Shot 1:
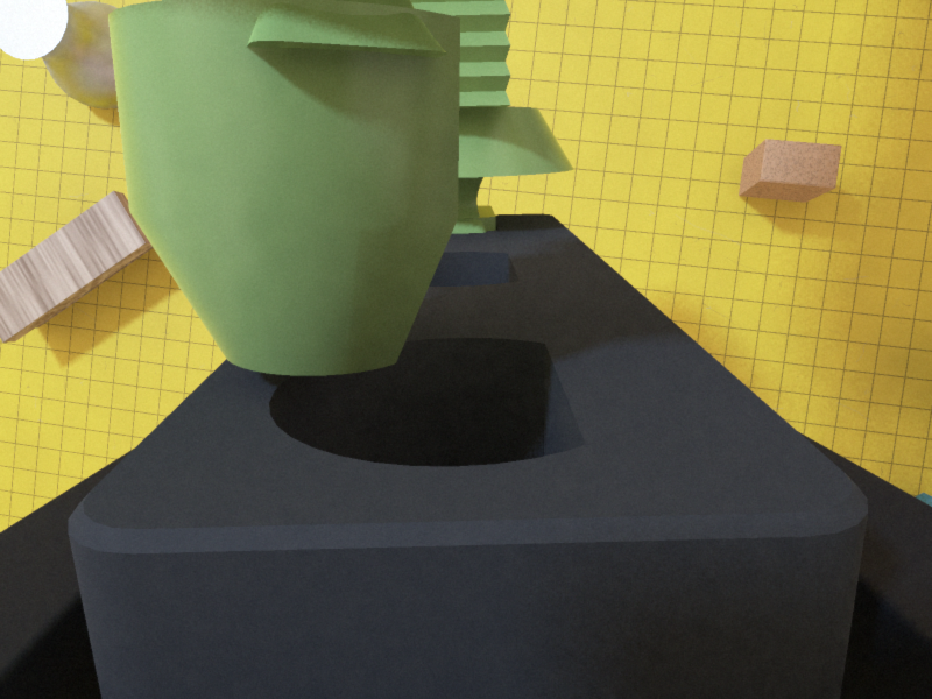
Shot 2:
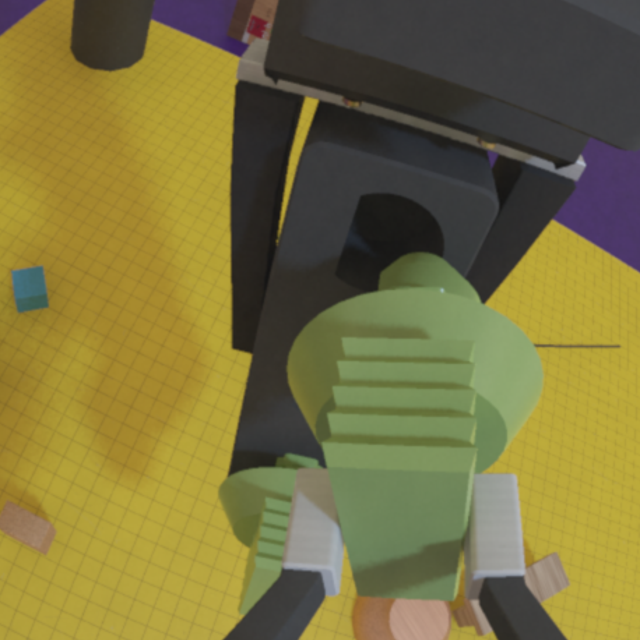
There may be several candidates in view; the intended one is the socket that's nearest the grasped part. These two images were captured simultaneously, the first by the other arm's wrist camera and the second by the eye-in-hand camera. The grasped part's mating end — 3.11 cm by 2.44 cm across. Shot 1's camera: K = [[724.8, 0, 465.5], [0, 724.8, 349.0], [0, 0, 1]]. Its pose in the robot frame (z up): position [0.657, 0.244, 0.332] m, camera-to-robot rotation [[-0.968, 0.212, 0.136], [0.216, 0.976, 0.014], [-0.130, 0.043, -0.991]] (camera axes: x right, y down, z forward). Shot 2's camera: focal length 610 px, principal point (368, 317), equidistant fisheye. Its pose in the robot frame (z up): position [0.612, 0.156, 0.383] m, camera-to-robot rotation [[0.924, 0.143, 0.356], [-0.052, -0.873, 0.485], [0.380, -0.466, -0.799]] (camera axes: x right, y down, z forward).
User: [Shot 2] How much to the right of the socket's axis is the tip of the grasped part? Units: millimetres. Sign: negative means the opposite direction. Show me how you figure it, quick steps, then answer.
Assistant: Tip at (421, 279), socket at (382, 246)
Gap along the axis ≈ 2.4 mm
Pushed straight in, it lands at (421, 273)
Its miss has a component of 39.9 px to the right
Scale that way ≈ 3.81 px/mm
Offset = 39.9 / 3.81 = 10.5 mm
Answer: +10.5
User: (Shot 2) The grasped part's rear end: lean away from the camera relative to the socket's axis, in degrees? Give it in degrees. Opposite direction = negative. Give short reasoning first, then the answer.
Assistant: Tip at (421, 279)
50 mm back along its center line: (411, 433)
If it were straight, that would be at (421, 433)
The difference has a component of 0.6 px further from the camera
At about 2.86 px/mm, that's 0.6 / 2.86 = 0.2 mm
Its rear end leans asin(0.2 / 50) = 0° that way
Answer: 0
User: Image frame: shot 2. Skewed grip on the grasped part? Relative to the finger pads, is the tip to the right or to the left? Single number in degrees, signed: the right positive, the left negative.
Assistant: +2
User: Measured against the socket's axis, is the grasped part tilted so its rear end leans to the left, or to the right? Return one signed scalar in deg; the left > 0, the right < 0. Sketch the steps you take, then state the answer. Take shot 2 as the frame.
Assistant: Tip at (421, 279)
50 mm back along its center line: (411, 433)
If it were straight, that would be at (421, 433)
The difference has a component of 9.9 px to the left
At about 4.85 px/mm, that's 9.9 / 4.85 = 2.0 mm
Its rear end leans asin(2.0 / 50) = 2° that way, so its tip points to the right
Answer: +2
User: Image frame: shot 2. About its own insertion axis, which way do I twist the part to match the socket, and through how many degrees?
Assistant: Clockwise, through 20 degrees.
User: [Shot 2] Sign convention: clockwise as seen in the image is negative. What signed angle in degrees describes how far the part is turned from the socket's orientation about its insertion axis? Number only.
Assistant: 20
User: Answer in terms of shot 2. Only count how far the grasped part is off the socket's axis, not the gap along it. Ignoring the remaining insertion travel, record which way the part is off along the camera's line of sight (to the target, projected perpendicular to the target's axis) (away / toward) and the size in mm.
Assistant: Away, 8.8 mm
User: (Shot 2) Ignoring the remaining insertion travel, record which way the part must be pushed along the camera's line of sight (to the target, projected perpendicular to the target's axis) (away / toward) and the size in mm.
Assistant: Toward, 8.8 mm
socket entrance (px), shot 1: (455, 386)
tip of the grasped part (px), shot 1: (323, 347)
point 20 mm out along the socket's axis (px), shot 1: (448, 154)
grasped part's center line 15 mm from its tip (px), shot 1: (316, 185)
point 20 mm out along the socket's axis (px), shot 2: (378, 296)
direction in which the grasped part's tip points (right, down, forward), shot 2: [0.10, -0.68, 0.73]
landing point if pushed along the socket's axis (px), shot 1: (325, 371)
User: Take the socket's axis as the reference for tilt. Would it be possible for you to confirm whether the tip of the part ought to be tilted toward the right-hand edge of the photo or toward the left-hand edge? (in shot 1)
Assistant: It ought to be tilted toward the right-hand edge.
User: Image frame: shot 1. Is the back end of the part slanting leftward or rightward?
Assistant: It slants rightward.
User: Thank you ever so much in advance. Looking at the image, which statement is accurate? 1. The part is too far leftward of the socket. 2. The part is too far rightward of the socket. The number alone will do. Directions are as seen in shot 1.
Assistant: 1
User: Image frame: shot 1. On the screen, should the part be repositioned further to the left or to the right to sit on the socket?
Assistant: It should be repositioned further to the right.
